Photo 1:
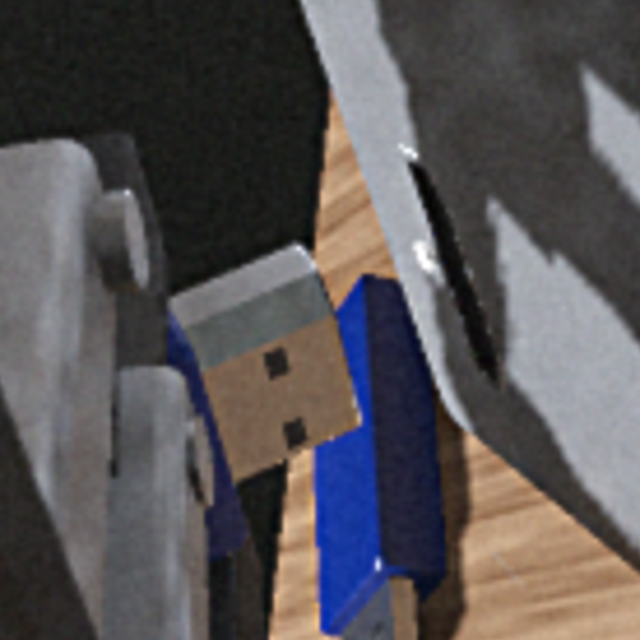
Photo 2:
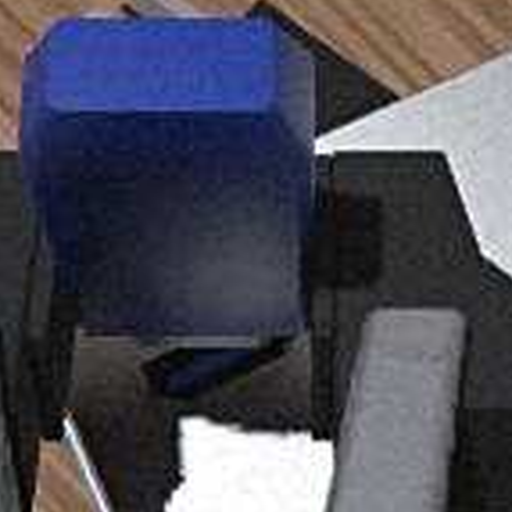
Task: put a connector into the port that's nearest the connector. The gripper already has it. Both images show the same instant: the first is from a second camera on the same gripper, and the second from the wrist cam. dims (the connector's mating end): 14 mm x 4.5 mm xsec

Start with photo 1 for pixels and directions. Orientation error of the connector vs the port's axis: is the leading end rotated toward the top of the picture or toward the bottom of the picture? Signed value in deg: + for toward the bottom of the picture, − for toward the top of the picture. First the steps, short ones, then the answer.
Leading end at (335, 346)
10 mm back along its center line: (184, 413)
If it were straight, that would be at (184, 413)
The difference has a component of 0.0 px toward the bottom of the picture
At about 16.81 px/mm, that's 0.0 / 16.81 = 0.0 mm
Its tail end leans asin(0.0 / 10) = 0° that way
Final answer: 0
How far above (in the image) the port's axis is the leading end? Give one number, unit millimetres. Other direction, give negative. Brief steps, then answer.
Leading end at (335, 346), port at (457, 273)
Gap along the axis ≈ 8.4 mm
Pushed straight in, it lands at (459, 292)
Its miss has a component of 18.3 px toward the bottom of the picture
Scale that way ≈ 16.52 px/mm
Offset = 18.3 / 16.52 = 1.1 mm
Final answer: -1.1
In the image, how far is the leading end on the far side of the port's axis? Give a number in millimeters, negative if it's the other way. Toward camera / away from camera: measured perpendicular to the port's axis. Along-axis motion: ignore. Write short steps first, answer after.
Photo 1: leading end at (335, 346), port at (457, 273)
Photo 2: leading end at (200, 323), port at (225, 354)
Let g be the gap along the axis, d the offset away from photo 1's camera, and s the offset downward in photo 1
s ≈ 1.1 mm
In photo 1 it looks 8.5 mm out along the axis: 0.97 g + 0.23 d = 8.5
In photo 2 it looks 2.8 mm out along the axis: 0.29 g + 0.75 d - 0.6 s = 2.8
Solving: g = 8.4 mm, d = 1.3 mm
Final answer: +1.3
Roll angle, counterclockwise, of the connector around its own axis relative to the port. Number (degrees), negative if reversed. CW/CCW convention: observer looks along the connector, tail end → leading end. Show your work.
Across its leading end, its midline runs from (320, 324) to (350, 370)
Matched to the port, that would run from (325, 337) to (346, 356)
So it's rolled about 26° clockwise
Final answer: -26
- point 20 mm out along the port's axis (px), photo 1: (154, 405)
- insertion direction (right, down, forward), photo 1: [0.91, -0.38, 0.16]
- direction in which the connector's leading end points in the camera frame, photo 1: [0.91, -0.38, 0.16]
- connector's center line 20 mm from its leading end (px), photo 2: (188, 240)
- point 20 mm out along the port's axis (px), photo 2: (216, 280)
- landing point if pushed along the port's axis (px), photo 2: (205, 352)
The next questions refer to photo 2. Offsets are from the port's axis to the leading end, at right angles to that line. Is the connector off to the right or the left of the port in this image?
The left
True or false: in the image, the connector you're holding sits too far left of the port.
True
